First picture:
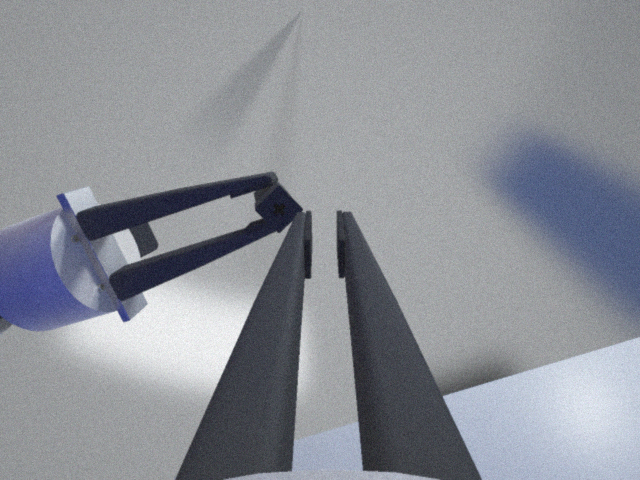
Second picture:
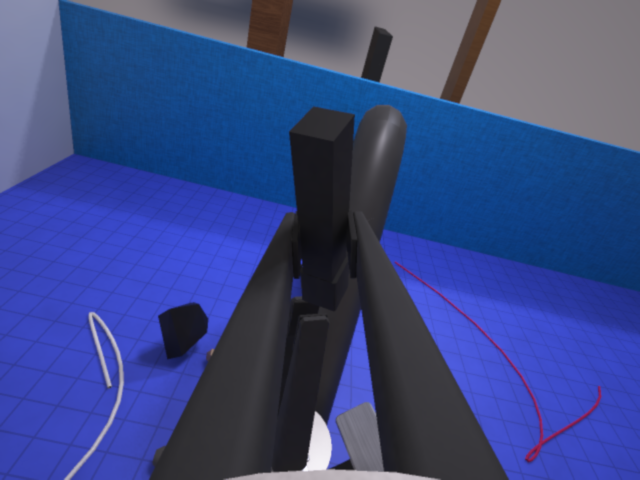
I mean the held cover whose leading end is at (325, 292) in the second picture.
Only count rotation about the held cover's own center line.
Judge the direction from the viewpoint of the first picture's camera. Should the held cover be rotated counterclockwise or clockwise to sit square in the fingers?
clockwise
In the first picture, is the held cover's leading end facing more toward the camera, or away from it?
toward
